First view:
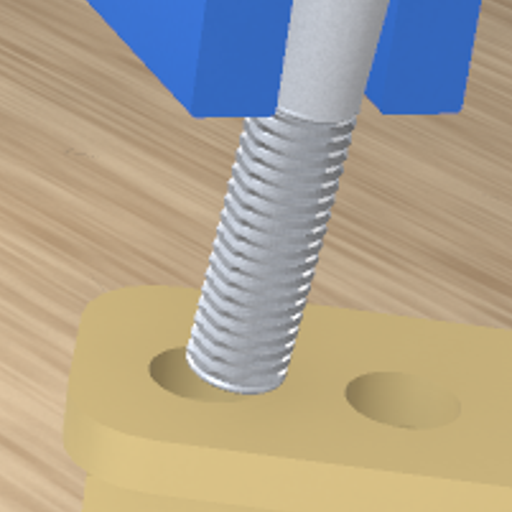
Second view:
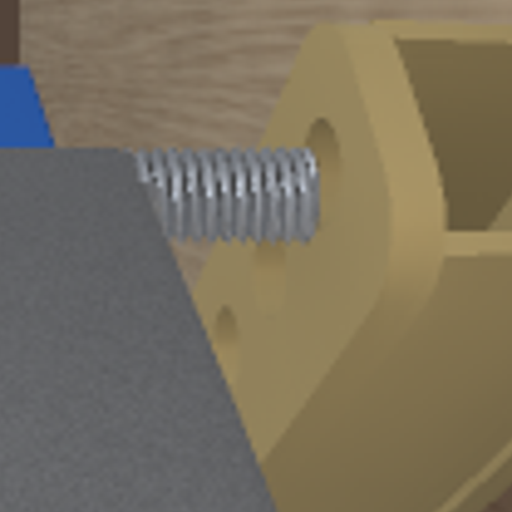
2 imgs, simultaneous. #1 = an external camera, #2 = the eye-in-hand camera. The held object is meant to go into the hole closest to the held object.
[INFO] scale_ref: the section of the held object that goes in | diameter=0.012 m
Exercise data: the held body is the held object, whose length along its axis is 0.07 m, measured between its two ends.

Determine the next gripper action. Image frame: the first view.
Swing the held object's back end 6 degrees left and 4 degrees to the far side, pivoting on its tip. Shift the held object 3 mm left and 1 mm to the near side. Then push it straight in.
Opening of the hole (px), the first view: x=207, y=374
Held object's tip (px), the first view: x=235, y=367
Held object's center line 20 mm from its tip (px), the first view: x=275, y=216
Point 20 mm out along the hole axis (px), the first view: x=228, y=214
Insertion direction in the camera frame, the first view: [-0.11, 0.90, 0.43]
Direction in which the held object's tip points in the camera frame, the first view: [-0.21, 0.85, 0.48]
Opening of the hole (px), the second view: x=320, y=173
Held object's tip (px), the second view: x=308, y=195
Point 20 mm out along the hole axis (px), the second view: x=163, y=172
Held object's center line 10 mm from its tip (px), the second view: x=230, y=195
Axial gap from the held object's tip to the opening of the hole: 1 mm
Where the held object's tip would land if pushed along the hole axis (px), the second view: x=314, y=195
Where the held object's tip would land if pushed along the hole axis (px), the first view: x=234, y=373
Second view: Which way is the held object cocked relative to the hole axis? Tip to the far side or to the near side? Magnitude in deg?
Near side, 7 degrees
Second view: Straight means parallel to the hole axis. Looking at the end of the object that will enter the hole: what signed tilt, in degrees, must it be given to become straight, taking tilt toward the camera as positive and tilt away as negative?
-7°
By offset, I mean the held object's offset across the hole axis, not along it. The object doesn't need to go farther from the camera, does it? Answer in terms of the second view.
No, it doesn't.
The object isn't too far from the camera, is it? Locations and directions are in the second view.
Yes, it is.
